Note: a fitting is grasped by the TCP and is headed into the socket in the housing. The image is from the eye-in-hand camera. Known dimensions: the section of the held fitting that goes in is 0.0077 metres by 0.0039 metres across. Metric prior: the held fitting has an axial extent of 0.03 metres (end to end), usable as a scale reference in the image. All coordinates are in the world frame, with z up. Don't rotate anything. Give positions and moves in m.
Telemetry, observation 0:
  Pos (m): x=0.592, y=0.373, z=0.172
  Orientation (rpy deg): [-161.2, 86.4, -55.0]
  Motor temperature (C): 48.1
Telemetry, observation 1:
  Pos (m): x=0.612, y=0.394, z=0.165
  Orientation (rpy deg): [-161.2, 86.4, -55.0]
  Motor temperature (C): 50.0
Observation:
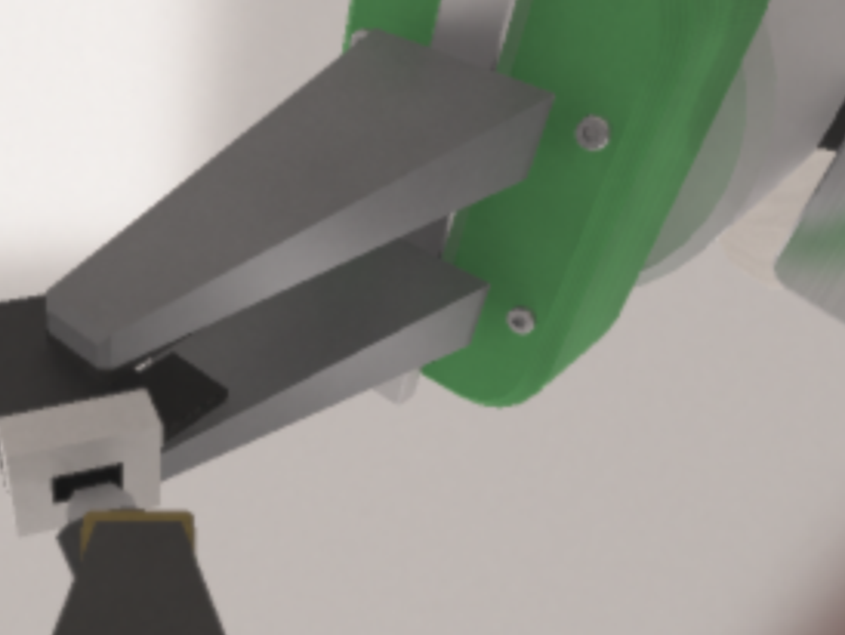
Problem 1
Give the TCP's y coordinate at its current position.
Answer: 0.394 m
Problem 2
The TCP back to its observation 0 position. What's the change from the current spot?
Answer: x=-0.020, y=-0.021, z=0.007
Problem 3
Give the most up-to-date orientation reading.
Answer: [-161.2, 86.4, -55.0]
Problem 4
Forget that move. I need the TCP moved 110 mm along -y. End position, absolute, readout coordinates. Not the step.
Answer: x=0.612, y=0.284, z=0.165
